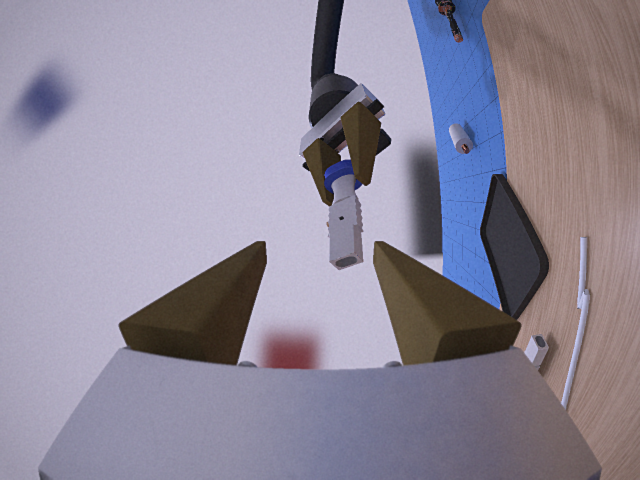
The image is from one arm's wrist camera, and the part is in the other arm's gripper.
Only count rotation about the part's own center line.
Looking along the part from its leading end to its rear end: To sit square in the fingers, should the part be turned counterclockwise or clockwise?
Counterclockwise
